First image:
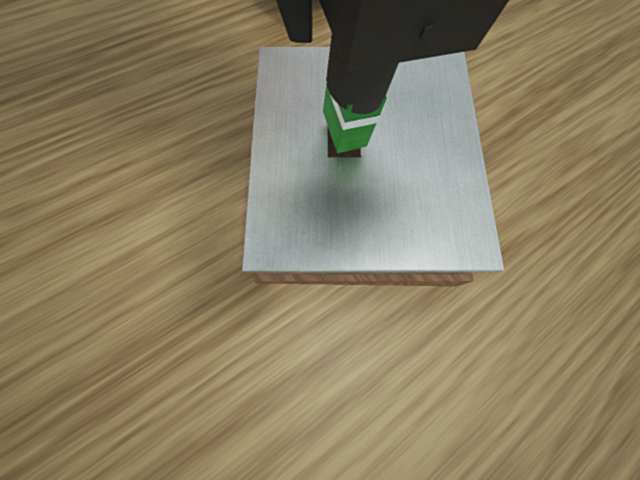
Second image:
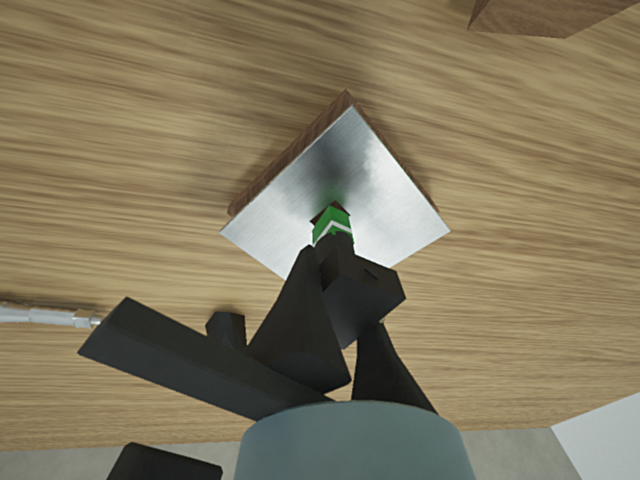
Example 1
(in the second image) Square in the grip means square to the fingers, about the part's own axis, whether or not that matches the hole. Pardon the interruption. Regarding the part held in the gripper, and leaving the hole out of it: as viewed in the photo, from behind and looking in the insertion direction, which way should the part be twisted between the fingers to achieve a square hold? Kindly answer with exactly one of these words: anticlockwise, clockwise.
clockwise
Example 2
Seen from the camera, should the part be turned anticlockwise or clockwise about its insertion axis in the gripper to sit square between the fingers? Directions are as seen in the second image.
Clockwise
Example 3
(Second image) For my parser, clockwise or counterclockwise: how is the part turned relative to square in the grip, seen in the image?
counterclockwise
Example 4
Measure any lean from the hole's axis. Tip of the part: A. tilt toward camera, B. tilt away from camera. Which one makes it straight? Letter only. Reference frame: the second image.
B
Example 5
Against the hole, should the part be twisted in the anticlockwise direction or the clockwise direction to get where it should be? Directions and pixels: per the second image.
clockwise
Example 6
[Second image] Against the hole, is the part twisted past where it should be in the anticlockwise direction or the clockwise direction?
anticlockwise
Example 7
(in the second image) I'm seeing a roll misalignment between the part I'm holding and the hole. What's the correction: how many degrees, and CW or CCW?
17° CW
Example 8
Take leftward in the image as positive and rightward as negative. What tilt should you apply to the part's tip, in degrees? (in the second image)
-3°
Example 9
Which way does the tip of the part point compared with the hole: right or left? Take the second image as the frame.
Left
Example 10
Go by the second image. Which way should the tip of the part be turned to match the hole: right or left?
Right
